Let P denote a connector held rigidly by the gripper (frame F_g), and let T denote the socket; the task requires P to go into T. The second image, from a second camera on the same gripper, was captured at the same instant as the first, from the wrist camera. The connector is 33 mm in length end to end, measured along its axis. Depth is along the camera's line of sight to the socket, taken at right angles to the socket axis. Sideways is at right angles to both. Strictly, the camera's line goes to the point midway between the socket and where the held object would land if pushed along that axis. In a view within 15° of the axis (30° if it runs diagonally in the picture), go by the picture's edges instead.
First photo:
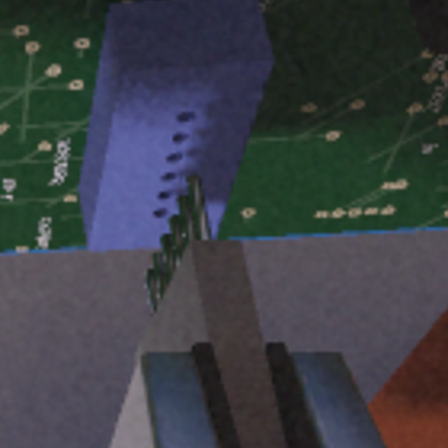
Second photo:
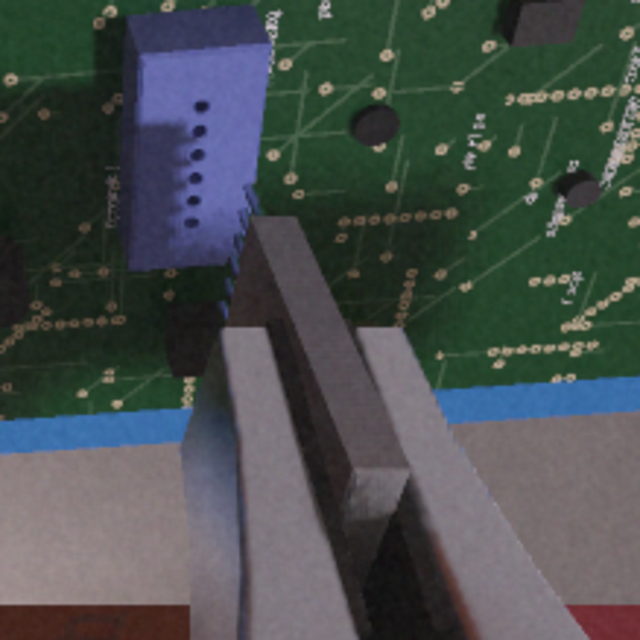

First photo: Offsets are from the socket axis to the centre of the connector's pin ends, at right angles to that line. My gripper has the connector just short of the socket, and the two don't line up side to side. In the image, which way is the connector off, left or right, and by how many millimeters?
Left, 1.1 mm

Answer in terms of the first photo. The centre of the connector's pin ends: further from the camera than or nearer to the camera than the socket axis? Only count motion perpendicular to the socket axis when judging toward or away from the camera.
Nearer

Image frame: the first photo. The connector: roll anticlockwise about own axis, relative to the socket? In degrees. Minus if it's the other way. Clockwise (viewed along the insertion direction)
-5

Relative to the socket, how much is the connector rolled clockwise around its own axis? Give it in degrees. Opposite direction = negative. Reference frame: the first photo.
5

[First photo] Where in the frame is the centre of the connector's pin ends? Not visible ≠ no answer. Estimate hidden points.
[170, 227]

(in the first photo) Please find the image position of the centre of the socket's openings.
[173, 168]

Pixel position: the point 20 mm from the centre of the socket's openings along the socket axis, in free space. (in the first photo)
[216, 383]

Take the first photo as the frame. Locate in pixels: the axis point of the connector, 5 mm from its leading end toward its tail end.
[180, 283]

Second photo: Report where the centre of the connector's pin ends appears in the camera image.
[235, 248]

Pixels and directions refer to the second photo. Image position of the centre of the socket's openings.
[196, 167]

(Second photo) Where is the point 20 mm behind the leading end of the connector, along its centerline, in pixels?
[297, 411]

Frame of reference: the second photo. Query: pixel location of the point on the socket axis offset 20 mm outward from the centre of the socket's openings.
[248, 315]

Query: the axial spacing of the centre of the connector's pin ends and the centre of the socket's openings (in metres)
0.0080 m

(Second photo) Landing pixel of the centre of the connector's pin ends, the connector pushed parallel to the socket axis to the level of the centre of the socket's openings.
[215, 194]

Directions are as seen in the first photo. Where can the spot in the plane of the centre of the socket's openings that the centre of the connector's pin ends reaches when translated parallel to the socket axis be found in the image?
[154, 145]

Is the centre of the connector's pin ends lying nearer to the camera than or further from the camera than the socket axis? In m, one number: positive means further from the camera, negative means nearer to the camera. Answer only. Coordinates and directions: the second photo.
0.0036

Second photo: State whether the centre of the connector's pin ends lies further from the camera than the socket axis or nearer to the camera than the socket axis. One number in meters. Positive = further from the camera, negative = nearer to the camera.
0.0036
